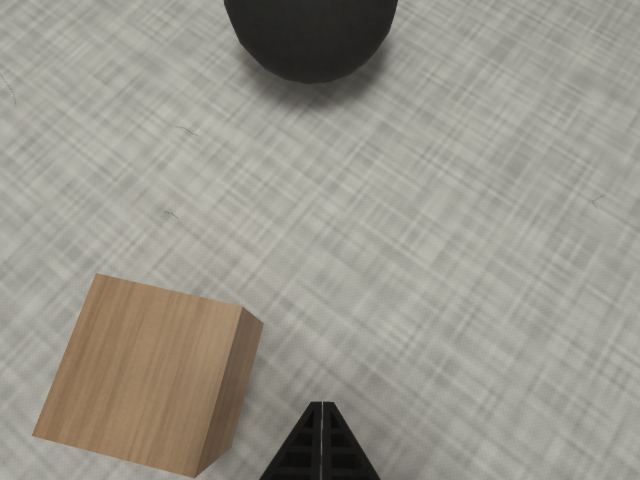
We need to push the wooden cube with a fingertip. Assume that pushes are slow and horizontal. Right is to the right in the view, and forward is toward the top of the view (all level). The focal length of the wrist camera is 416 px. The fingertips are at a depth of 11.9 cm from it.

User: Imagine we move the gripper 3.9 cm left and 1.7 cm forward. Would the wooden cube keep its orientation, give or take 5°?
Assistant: No.

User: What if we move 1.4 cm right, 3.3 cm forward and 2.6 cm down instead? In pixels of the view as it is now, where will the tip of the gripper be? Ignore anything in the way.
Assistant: (359, 307)

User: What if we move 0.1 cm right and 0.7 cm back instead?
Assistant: (326, 435)

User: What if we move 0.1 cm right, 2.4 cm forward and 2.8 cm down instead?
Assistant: (325, 333)

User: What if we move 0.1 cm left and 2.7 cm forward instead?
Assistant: (318, 313)

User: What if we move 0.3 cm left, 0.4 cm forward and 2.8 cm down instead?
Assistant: (313, 391)
